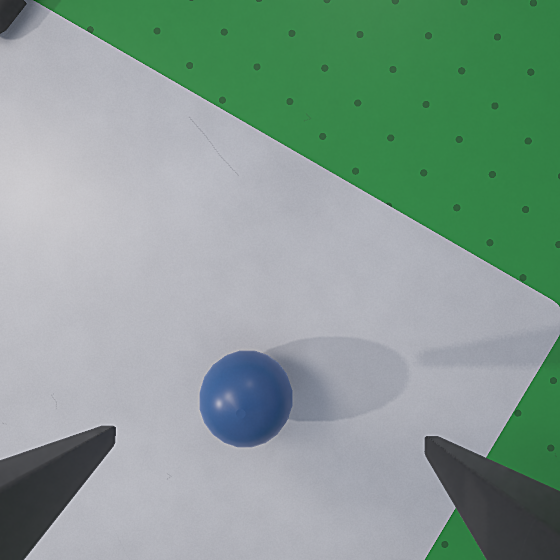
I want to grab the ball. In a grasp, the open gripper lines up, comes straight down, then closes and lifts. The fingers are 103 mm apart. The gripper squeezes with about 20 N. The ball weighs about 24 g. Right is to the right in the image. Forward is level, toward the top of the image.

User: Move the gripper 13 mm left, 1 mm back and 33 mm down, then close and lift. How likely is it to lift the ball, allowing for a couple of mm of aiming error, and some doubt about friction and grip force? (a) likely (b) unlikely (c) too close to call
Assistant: b
